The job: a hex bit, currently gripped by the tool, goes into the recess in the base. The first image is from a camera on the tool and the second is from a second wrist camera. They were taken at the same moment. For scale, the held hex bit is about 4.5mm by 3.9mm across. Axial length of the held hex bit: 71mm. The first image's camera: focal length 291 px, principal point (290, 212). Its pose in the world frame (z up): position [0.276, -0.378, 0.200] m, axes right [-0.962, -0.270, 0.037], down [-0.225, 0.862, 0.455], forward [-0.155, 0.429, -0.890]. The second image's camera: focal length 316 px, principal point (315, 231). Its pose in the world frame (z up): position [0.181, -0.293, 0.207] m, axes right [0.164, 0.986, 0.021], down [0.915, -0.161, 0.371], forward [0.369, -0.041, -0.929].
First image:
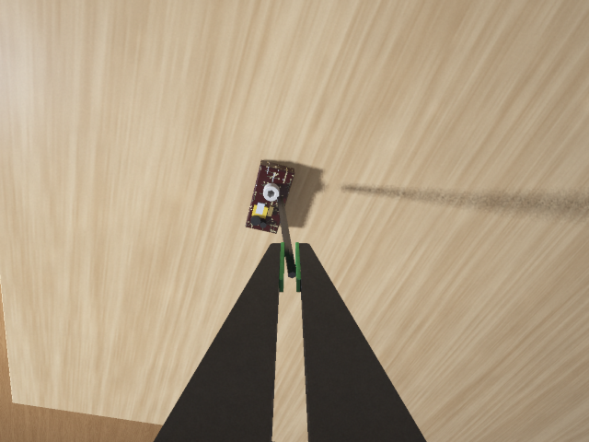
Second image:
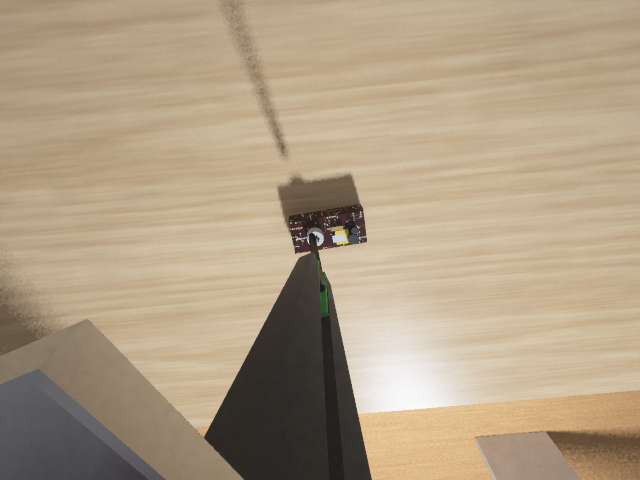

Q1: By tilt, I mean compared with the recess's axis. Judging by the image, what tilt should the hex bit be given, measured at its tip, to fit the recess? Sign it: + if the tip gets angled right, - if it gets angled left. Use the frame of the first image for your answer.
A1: 4°
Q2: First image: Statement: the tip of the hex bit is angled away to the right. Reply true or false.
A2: false
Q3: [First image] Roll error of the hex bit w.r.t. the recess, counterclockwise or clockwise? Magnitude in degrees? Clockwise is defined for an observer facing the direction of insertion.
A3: Unclear from this view: probably between 11° clockwise and 24° counterclockwise. I'd look again from closer, or from another side.
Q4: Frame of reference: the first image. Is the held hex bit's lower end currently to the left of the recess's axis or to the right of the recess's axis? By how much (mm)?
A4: 5.7 mm right
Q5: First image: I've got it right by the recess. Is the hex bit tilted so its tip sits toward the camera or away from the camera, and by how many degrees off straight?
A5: Tip toward the camera, 4°
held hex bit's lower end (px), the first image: (279, 198)
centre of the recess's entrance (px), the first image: (271, 194)
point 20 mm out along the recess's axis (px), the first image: (270, 207)
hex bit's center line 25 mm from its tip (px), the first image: (283, 219)
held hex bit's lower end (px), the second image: (311, 235)
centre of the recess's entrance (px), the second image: (315, 238)
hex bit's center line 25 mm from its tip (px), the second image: (314, 249)
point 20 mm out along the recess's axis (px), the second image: (316, 252)
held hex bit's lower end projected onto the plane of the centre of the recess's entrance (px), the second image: (311, 231)
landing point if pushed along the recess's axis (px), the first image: (279, 193)
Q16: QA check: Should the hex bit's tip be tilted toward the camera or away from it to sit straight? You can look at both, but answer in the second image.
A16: The tip should be tilted 5° toward the camera.
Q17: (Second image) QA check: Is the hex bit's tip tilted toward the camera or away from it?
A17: The tip is tilted 5° away from the camera.
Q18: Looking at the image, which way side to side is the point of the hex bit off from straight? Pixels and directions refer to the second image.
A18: Left
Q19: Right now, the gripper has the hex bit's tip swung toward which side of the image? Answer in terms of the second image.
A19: Left
